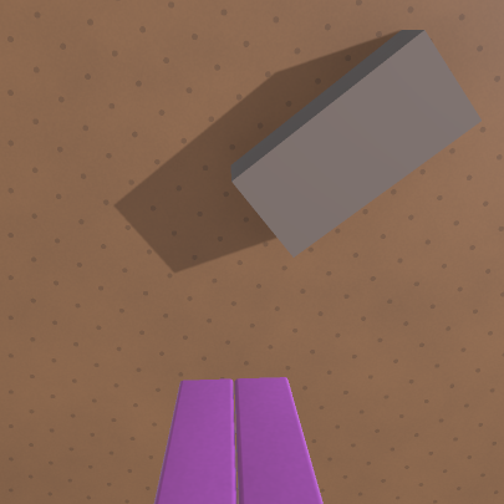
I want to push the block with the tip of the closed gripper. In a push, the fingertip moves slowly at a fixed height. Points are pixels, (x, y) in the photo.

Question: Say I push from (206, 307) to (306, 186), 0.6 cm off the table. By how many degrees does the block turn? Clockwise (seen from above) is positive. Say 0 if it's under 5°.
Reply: 0
